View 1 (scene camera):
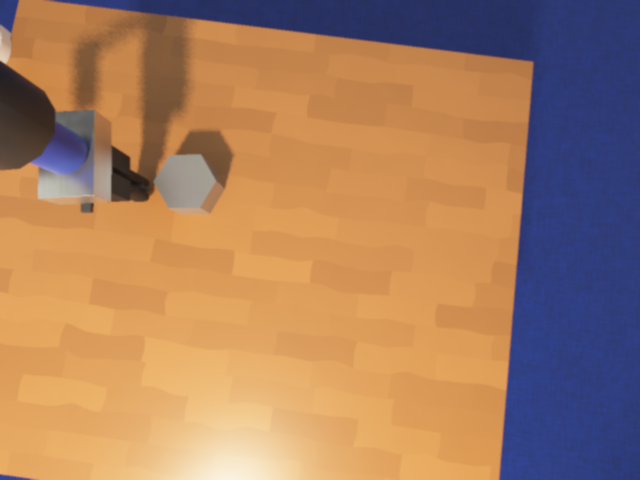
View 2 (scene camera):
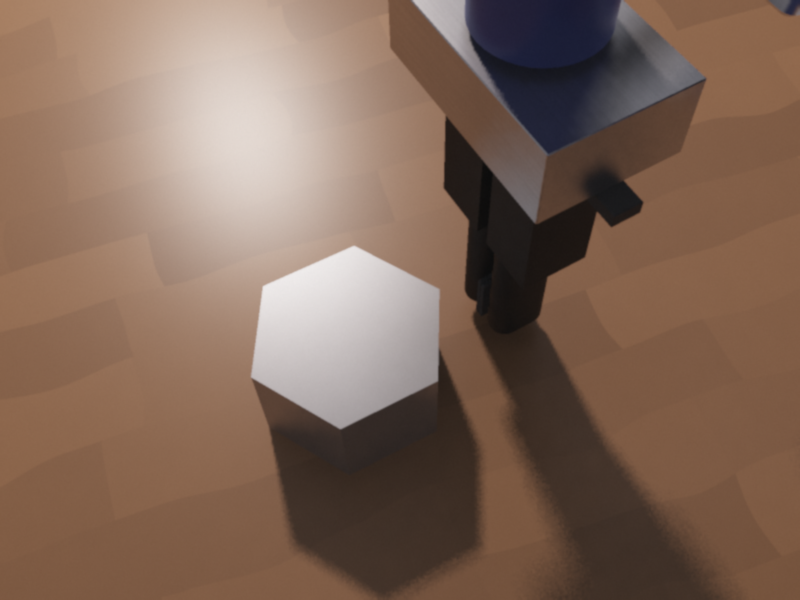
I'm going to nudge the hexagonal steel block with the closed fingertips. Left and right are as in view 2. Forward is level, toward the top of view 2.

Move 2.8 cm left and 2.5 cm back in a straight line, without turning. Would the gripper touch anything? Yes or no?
Yes
